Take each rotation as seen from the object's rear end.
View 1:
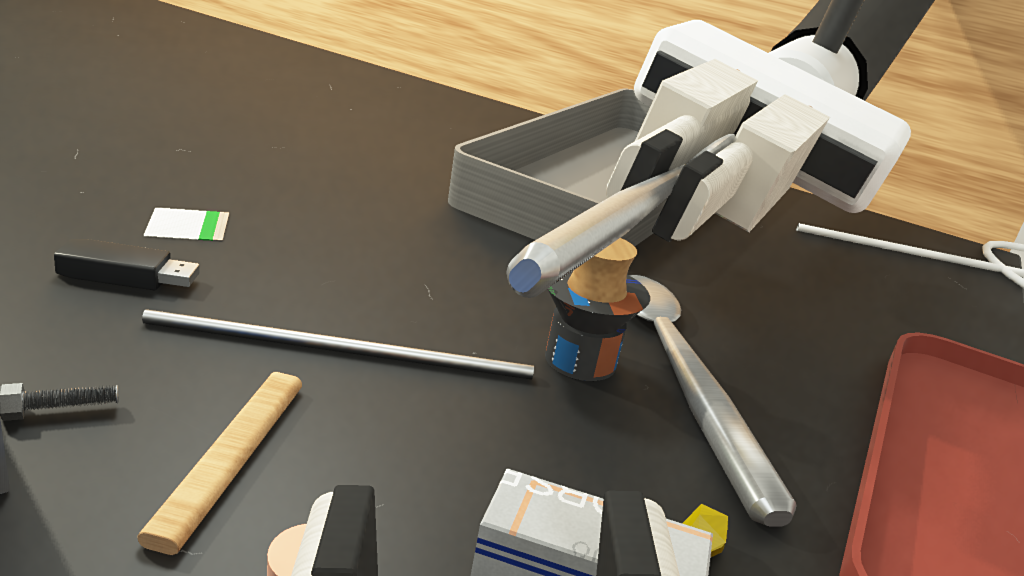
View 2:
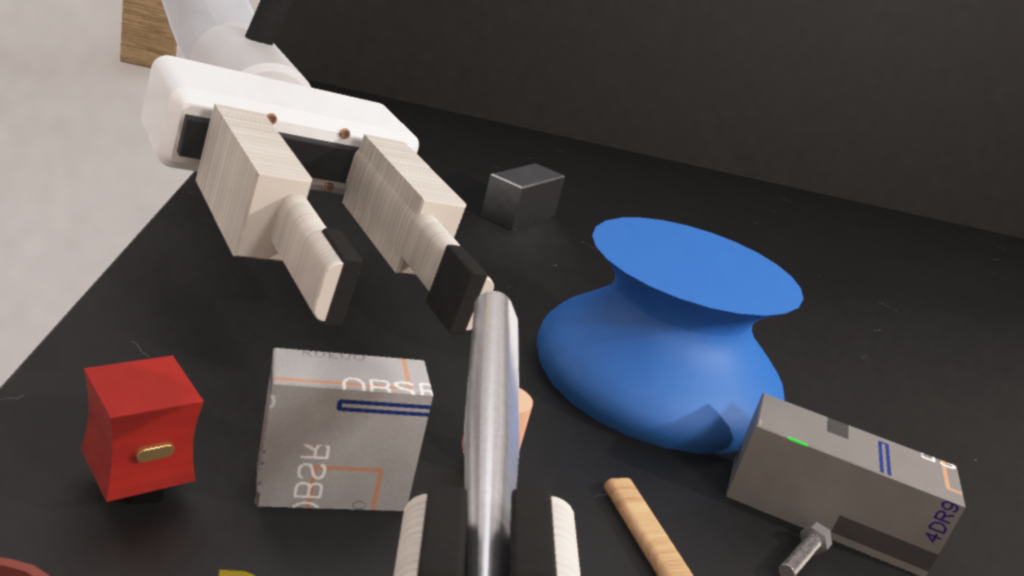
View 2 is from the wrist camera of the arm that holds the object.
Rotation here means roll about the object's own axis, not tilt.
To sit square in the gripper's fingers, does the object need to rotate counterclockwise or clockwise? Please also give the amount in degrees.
20.3 degrees clockwise
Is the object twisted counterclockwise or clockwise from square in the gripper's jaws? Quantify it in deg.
20.3 degrees counterclockwise
